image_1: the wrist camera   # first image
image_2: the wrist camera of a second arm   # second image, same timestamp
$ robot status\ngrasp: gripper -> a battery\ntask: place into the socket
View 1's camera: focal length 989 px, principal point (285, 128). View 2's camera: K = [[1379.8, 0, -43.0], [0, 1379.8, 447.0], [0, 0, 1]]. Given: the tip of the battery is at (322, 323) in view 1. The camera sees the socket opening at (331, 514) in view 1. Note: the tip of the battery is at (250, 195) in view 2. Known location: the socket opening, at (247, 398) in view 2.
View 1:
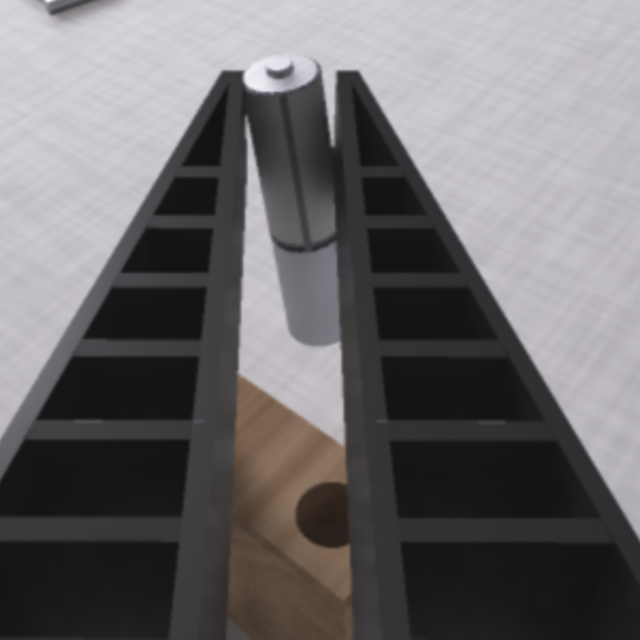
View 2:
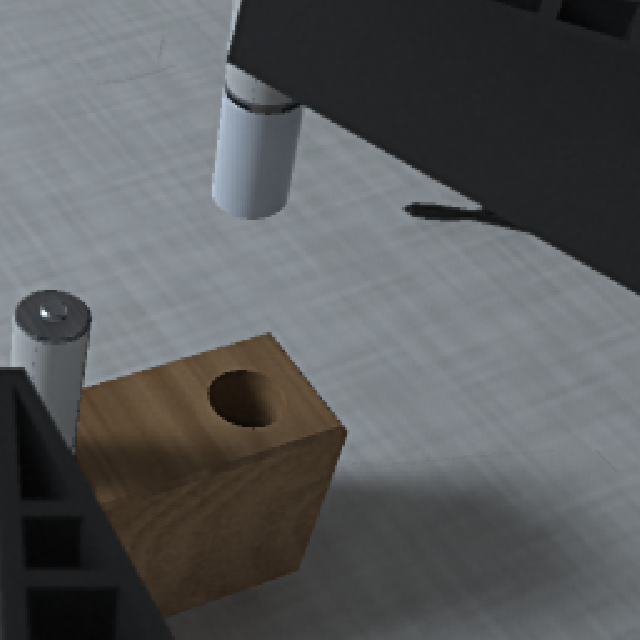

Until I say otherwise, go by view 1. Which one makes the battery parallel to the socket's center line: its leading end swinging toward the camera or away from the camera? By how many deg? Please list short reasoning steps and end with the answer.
If it were straight, the battery would be seen about 43° from end-on
It's seen about 46° from end-on
Its top leans 46 - 43 = 3° away from the camera, so its leading end points toward the camera
Answer: away, 3°

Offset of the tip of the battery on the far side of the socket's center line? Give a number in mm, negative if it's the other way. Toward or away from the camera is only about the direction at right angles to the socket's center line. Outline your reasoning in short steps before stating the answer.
View 1: leading end at (322, 323), socket at (331, 514)
View 2: leading end at (250, 195), socket at (247, 398)
Let g be the gap along the axis, d the offset away from view 1's camera, and s the offset to the right in view 1
s ≈ -0.3 mm
In view 1 it looks 26.9 mm out along the axis: 0.54 g + 0.84 d = 26.9
In view 2 it looks -6.9 mm across the axis (right is positive): -0.99 d + 0.12 s = -6.9
Solving: g = 39.0 mm, d = 6.9 mm
Answer: 6.9

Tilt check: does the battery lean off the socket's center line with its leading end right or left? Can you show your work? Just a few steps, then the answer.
Leading end at (322, 323)
30 mm back along its center line: (295, 162)
If it were straight, that would be at (315, 166)
The difference has a component of 20.1 px left
At about 7.44 px/mm, that's 20.1 / 7.44 = 2.7 mm
Its top leans asin(2.7 / 30) = 5° that way, so its leading end points right
Answer: right
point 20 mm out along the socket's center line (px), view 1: (328, 439)
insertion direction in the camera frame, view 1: [0.05, 0.81, 0.58]
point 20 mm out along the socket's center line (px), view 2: (271, 307)
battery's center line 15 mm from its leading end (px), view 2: (262, 109)
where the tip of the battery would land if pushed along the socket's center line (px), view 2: (205, 385)
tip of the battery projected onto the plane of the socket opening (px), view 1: (328, 478)

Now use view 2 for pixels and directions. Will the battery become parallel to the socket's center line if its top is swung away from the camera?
yes

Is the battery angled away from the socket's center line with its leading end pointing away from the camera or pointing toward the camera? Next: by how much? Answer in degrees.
away, 5°
